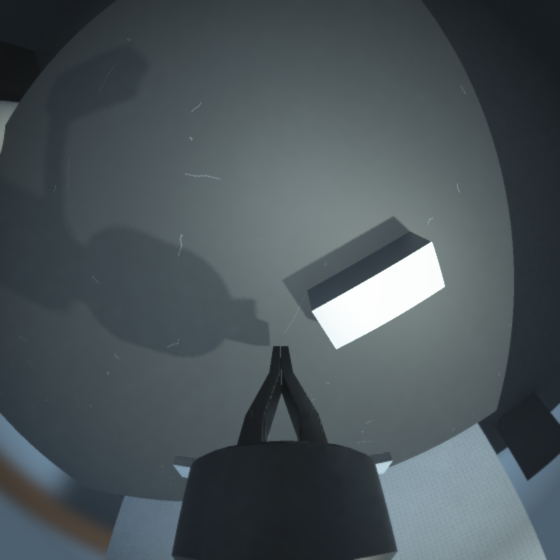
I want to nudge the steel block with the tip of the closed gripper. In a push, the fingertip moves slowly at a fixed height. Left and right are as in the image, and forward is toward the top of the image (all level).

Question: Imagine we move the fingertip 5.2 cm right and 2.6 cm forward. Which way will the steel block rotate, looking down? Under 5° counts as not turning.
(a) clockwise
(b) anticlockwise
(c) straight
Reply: b
